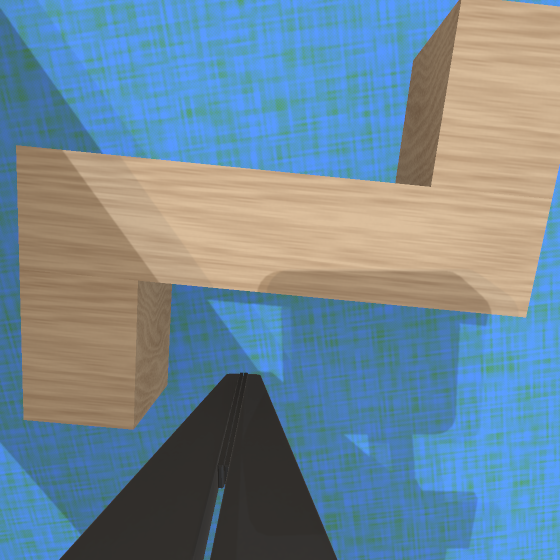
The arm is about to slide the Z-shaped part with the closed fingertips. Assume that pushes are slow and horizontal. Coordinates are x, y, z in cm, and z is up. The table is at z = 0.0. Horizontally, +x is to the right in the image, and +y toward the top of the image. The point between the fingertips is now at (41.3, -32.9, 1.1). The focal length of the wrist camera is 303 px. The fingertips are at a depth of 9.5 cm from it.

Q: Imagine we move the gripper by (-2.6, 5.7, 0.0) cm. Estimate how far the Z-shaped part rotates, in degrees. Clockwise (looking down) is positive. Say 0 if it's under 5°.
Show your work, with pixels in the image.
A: The push goes from (244, 380) to (149, 192).
In the image, it goes mostly up.
The center of mass is at (281, 234).
The push's line passes left of the center of mass.
Pushing up, left of the center of mass, turns it clockwise.
Answer: 18
